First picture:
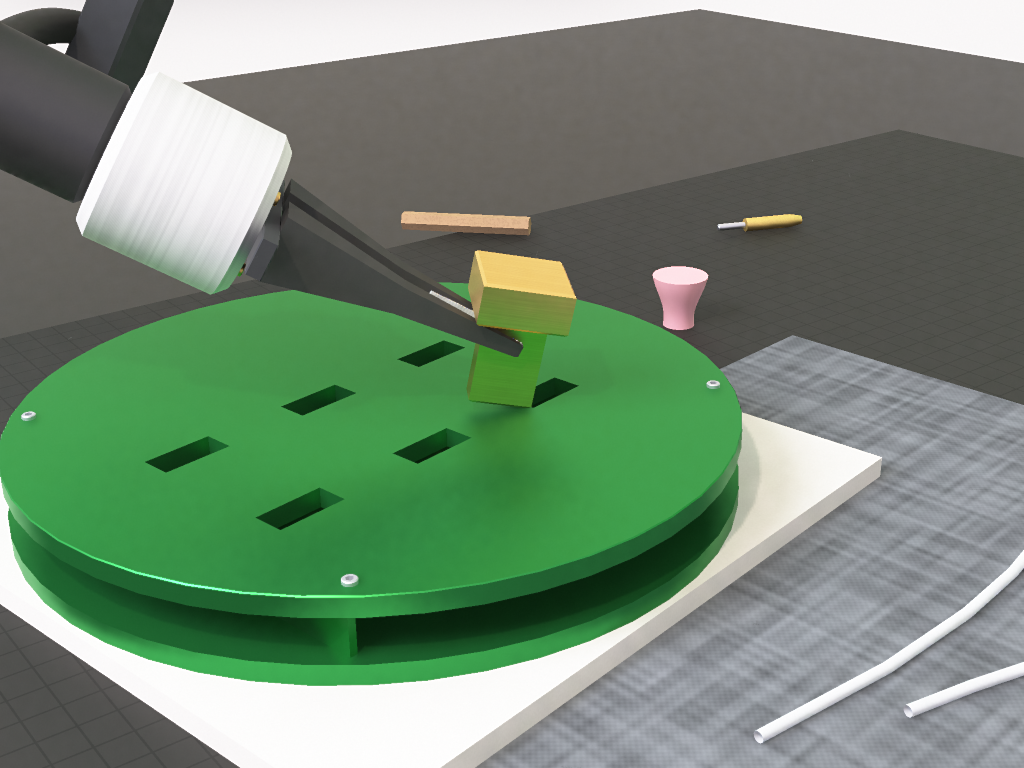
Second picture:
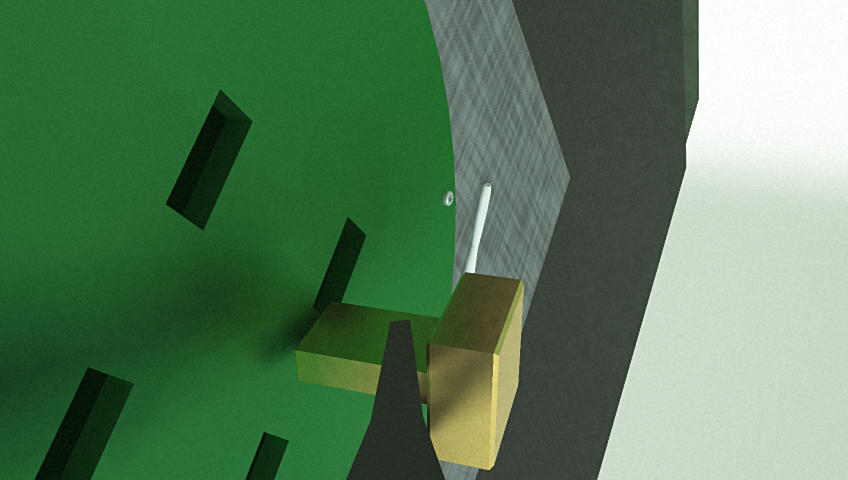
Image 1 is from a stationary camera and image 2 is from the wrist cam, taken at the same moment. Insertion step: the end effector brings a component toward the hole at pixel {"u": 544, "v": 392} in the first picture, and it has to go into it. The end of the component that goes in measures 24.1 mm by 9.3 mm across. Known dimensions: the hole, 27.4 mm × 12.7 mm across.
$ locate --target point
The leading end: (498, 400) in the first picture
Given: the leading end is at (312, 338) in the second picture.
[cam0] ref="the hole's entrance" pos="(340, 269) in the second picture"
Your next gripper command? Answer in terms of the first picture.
Tilt the component's tail end 12 deg left, pivoting on its leading end. Roll it 41 deg counterclockwise, as seen from its tail end. Move the component 17.7 mm right and 13.0 mm away from the camera. Then guide it straight in.

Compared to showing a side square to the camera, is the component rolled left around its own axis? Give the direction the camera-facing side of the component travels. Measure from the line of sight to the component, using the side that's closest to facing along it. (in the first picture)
no

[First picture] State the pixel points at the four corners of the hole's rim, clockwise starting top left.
(508, 399), (554, 377), (579, 385), (533, 407)

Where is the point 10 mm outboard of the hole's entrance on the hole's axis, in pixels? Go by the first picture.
(544, 368)

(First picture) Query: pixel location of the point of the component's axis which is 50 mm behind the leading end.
(523, 279)

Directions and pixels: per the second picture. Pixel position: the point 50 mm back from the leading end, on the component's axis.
(497, 370)

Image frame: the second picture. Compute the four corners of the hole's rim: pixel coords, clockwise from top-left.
(347, 216), (366, 235), (333, 322), (312, 307)

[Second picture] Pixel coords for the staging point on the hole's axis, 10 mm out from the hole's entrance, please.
(371, 276)

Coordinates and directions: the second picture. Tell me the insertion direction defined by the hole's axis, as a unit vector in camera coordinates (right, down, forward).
[-0.88, -0.16, 0.45]

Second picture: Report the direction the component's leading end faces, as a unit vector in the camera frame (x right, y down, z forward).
[-0.96, -0.12, 0.26]

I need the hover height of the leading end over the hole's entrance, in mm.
2.5 mm

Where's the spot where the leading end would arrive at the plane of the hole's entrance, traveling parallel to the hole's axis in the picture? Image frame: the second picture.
(304, 336)

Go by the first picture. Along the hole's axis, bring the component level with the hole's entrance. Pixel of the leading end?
(498, 406)

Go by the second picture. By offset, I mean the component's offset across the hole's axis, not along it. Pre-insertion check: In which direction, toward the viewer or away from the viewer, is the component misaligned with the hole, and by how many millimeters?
Toward the viewer, 9.3 mm

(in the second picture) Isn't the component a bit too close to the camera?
Yes

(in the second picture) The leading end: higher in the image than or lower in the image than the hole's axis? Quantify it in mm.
lower, 19.9 mm
